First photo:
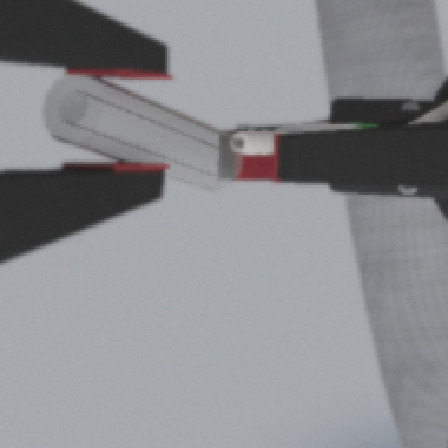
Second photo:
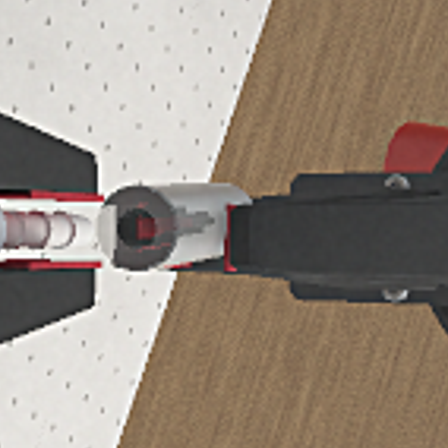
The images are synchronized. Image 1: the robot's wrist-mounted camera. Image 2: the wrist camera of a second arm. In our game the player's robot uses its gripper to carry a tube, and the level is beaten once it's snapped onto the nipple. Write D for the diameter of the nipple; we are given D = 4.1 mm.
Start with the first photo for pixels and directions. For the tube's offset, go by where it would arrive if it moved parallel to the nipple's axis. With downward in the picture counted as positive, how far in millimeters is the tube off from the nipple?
+2.9 mm
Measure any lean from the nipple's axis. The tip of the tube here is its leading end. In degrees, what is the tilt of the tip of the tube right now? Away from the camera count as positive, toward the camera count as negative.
-1.7°
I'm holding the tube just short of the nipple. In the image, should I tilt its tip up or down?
Up
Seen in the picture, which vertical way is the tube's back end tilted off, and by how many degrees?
Up, 11.7°
